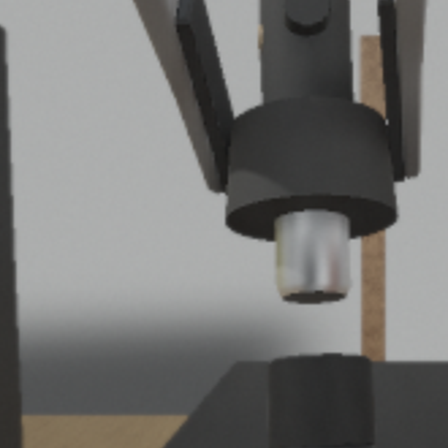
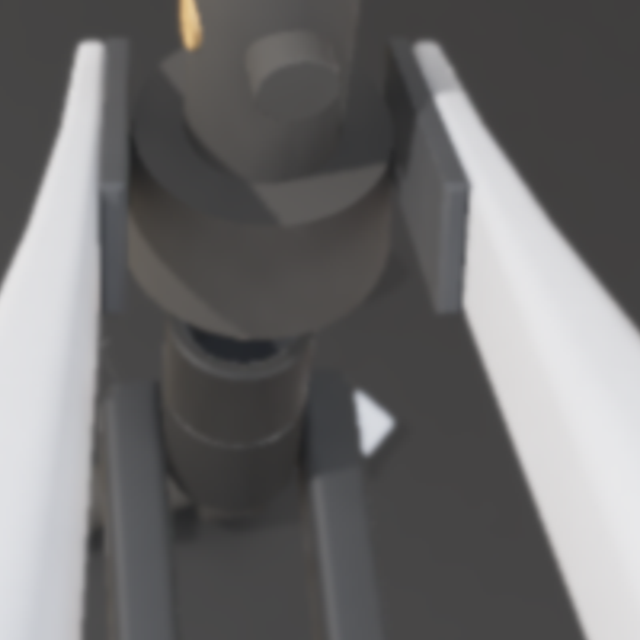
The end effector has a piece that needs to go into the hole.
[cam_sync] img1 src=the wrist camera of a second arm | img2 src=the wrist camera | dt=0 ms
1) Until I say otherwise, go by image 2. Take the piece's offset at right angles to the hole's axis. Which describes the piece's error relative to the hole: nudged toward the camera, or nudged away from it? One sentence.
It's nudged toward the camera.
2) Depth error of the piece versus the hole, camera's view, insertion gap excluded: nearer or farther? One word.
nearer
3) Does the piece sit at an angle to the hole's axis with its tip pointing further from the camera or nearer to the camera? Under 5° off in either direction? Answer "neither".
neither
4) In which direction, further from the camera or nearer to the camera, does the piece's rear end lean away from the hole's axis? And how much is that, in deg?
0°
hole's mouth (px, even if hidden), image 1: (319, 360)
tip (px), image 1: (314, 297)
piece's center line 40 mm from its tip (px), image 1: (305, 15)
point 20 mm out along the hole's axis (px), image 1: (314, 215)
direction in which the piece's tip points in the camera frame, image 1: [0.03, 0.98, -0.21]
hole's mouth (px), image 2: (241, 313)
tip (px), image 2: (247, 300)
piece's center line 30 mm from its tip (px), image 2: (267, 65)
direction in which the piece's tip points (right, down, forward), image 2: [-0.01, 0.73, 0.68]
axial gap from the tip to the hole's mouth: 7.7 mm
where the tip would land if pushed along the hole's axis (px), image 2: (242, 350)
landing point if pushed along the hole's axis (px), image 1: (316, 356)
